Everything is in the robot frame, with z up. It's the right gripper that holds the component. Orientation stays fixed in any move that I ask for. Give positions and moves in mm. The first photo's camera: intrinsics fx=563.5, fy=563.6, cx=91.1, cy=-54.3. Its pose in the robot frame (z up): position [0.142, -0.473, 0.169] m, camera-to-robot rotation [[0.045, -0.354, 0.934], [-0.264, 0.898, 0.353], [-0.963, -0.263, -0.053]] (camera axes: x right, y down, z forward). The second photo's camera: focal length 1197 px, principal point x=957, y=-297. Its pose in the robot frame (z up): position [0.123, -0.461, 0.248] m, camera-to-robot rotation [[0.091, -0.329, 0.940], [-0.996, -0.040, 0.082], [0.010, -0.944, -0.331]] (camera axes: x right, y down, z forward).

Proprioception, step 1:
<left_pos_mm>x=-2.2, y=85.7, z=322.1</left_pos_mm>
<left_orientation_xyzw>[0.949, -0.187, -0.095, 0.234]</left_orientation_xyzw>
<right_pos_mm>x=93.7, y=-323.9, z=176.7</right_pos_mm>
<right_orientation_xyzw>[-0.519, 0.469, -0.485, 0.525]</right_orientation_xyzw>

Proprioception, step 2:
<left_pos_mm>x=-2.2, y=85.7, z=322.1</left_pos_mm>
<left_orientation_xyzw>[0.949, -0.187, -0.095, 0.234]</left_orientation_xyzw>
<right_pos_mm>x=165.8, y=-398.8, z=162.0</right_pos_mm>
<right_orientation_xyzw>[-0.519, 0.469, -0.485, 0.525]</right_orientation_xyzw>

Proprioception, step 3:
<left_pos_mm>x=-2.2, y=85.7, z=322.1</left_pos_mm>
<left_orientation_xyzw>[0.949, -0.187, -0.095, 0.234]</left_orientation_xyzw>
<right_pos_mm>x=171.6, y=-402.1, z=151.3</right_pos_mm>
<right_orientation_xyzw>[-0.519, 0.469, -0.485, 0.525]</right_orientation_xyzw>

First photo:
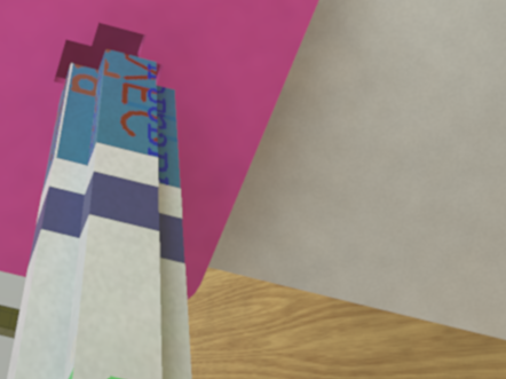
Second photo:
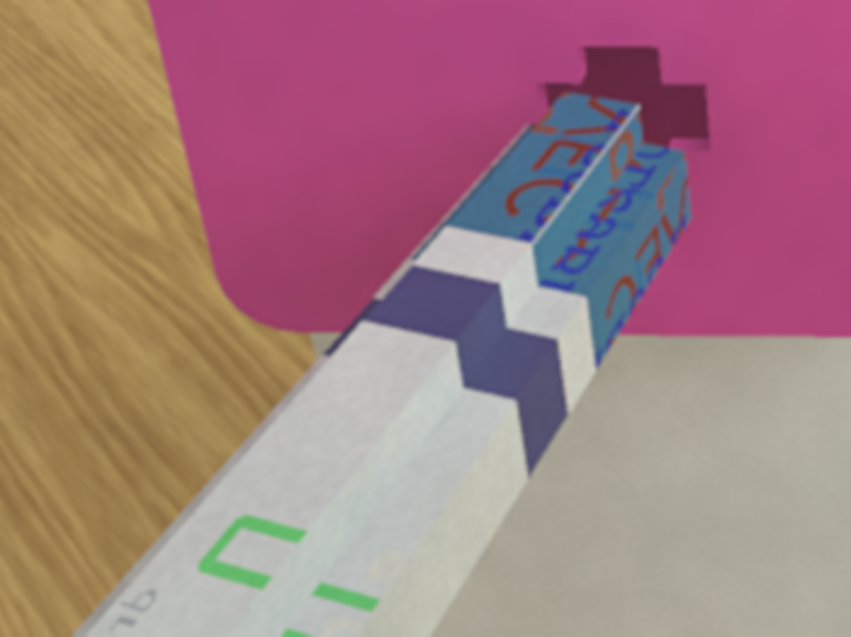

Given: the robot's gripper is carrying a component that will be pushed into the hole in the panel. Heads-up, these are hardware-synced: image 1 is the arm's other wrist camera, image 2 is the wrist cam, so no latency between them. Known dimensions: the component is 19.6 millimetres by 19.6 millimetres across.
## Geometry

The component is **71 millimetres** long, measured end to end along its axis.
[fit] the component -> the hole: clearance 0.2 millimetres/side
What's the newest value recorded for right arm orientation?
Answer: [-0.519, 0.469, -0.485, 0.525]
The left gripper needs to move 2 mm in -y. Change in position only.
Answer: x=0.0, y=-2.0, z=0.0
